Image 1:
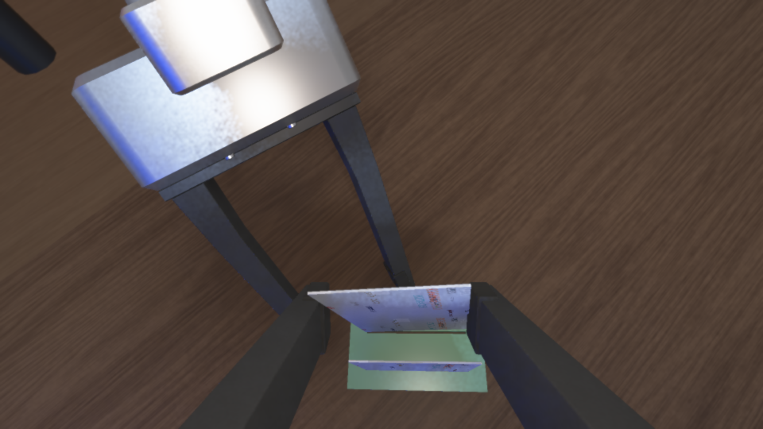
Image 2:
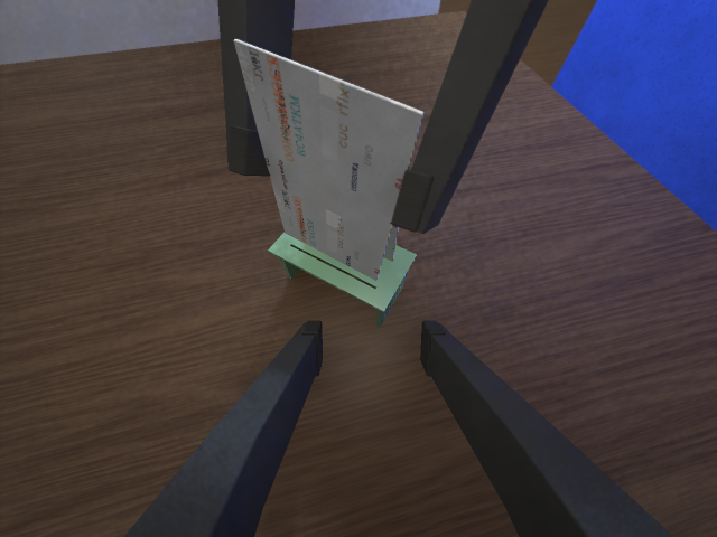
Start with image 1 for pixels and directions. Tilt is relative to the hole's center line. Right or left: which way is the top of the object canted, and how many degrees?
Left, 5 degrees
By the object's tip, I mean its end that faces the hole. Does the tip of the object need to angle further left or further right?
Further left
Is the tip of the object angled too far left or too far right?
Too far right
